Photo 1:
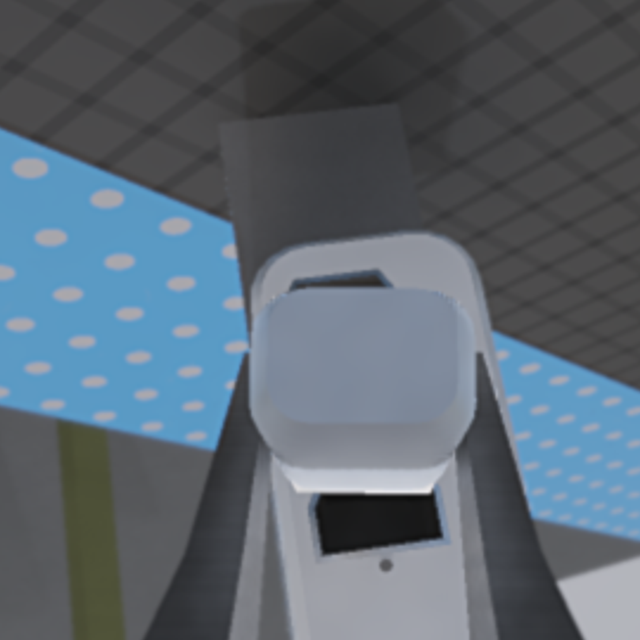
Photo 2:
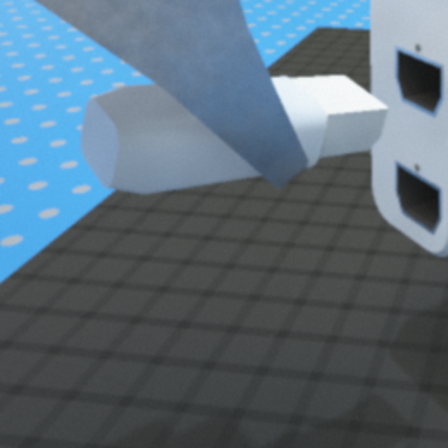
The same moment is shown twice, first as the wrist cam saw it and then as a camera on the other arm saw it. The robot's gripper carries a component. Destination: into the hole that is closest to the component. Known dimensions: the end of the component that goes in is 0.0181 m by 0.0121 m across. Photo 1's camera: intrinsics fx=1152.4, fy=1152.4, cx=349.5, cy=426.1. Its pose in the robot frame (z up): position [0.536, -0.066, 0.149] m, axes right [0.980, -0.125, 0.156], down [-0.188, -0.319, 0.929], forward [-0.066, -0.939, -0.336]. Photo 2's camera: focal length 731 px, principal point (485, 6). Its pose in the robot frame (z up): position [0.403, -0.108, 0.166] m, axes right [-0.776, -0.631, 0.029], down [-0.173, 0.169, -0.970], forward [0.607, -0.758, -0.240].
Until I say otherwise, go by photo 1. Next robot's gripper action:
Tilt the component's tail end 11° to the far side, pivoting on its tip. Roll it 9° counterclockwise, as seen from its tail end. Move the component 3.2 mm right and 2.4 mm to the near side. Then guide it straight in.
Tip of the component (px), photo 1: (363, 448)
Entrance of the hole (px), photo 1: (376, 507)
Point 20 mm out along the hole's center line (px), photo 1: (384, 466)
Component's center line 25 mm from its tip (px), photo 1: (363, 418)
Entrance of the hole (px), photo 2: (418, 82)
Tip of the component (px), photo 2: (360, 114)
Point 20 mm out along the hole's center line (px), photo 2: (350, 99)
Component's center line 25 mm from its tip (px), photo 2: (265, 124)
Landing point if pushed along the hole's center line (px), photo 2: (423, 97)
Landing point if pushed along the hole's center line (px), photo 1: (357, 488)
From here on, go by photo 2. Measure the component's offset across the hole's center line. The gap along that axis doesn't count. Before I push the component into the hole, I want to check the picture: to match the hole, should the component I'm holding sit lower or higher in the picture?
higher
